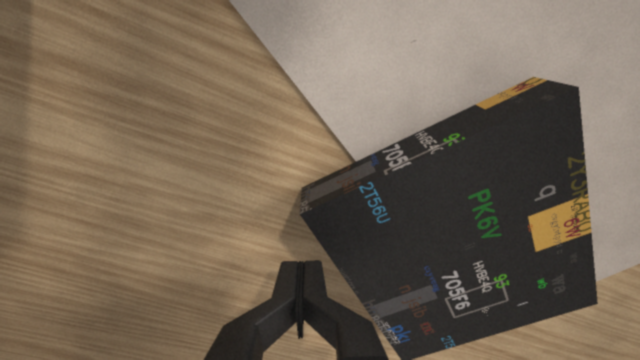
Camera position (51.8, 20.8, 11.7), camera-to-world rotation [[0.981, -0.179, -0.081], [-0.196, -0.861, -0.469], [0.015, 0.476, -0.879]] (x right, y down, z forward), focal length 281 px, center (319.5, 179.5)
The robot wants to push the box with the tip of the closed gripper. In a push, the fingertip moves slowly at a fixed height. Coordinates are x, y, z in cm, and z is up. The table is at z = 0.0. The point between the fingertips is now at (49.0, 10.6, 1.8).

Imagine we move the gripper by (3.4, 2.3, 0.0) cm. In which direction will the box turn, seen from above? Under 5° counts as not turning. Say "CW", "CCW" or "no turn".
CW
